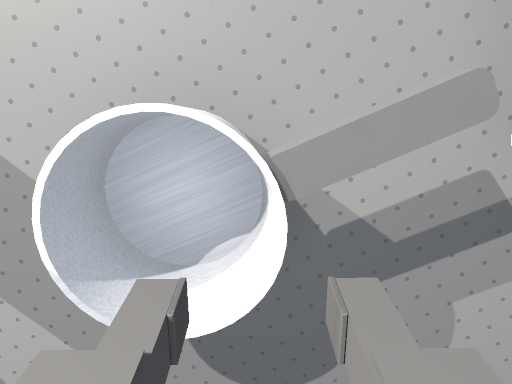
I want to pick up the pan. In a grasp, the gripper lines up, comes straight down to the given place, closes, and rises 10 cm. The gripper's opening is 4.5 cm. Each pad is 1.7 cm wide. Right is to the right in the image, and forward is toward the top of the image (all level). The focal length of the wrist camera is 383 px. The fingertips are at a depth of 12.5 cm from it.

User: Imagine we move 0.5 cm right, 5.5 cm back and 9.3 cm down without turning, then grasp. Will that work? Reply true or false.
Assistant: false

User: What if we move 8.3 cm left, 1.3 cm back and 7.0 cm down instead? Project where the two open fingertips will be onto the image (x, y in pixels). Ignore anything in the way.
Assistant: (49, 244) and (137, 244)

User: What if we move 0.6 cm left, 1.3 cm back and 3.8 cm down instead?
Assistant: (190, 277) and (294, 276)
